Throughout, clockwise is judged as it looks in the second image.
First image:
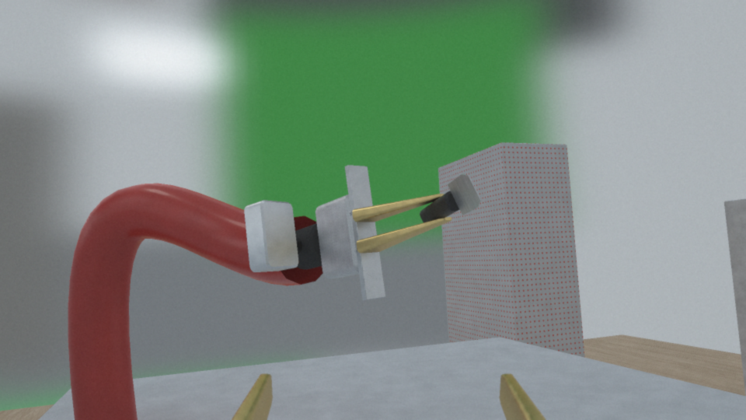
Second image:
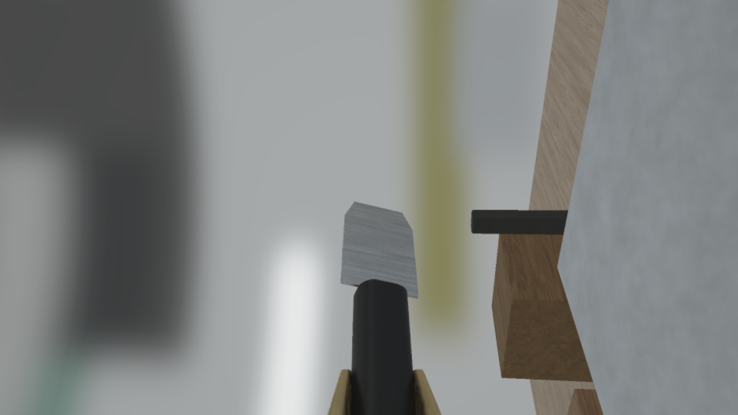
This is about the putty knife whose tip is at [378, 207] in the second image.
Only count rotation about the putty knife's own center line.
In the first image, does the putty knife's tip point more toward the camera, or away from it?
toward
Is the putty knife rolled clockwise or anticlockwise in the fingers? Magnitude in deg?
18 degrees clockwise
